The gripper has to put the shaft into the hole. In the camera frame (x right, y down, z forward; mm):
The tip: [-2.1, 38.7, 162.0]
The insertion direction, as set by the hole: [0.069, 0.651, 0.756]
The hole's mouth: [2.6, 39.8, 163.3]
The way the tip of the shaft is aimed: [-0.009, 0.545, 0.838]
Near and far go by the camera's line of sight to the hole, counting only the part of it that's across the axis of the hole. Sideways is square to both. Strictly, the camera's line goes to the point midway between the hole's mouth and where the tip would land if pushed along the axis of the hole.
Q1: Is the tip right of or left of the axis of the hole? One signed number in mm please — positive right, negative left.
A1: -5
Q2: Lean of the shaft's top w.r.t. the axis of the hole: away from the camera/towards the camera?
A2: Towards
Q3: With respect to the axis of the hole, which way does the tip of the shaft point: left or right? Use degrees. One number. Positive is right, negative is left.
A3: -3
